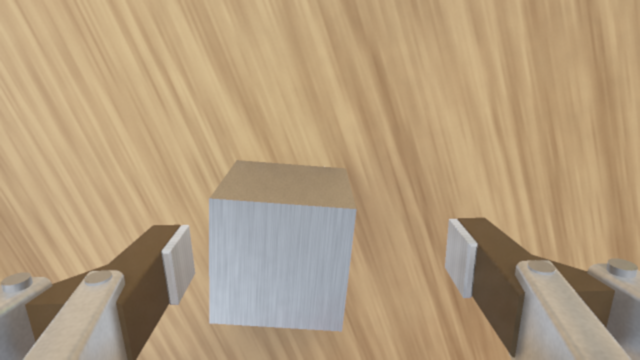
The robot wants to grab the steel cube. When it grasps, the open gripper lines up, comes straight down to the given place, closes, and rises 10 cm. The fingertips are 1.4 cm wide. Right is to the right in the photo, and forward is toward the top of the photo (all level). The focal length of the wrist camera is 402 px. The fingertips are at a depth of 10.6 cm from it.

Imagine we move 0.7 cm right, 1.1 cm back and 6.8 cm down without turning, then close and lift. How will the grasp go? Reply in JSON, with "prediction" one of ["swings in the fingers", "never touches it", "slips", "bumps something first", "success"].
{"prediction": "bumps something first"}

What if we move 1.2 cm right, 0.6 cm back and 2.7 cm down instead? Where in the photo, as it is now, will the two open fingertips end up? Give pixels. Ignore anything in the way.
(253, 227) and (454, 222)

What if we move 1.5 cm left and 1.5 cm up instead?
(105, 281) and (400, 274)

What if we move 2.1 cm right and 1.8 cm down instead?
(279, 221) and (497, 216)

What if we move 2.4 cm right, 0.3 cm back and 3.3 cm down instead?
(289, 210) and (483, 205)

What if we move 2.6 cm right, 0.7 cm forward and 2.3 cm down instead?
(294, 195) and (507, 190)

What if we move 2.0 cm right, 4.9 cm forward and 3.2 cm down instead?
(272, 55) and (494, 50)

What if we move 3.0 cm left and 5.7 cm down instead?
(159, 181) and (326, 178)

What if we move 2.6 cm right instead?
(292, 248) and (544, 242)
